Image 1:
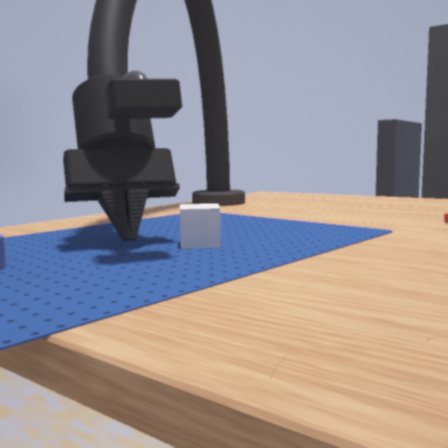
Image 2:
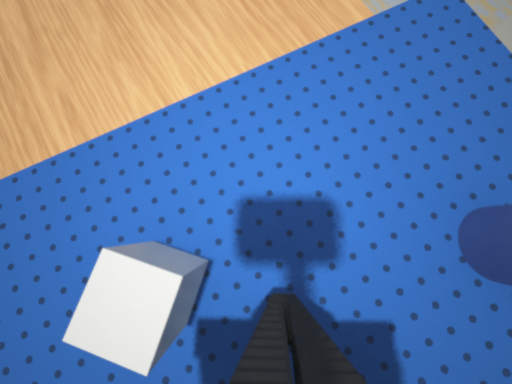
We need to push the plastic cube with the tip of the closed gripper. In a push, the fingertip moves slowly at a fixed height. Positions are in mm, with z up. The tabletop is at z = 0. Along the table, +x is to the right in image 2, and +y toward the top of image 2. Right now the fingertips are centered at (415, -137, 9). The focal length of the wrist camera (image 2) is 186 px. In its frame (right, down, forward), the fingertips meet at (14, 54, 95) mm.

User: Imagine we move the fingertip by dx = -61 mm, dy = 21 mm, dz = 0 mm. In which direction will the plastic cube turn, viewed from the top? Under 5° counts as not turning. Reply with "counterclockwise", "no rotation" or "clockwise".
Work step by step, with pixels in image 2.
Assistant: The push goes from (283, 296) to (169, 253).
In image 2, it goes mostly left.
The center of mass is at (150, 292). Projected to the push's height, it's at (160, 286).
The push's line passes above the center of mass.
Pushing left, above the center of mass, turns it counterclockwise.
Answer: counterclockwise

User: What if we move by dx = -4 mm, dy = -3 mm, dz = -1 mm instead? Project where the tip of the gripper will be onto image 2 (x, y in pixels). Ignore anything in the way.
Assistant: (274, 301)
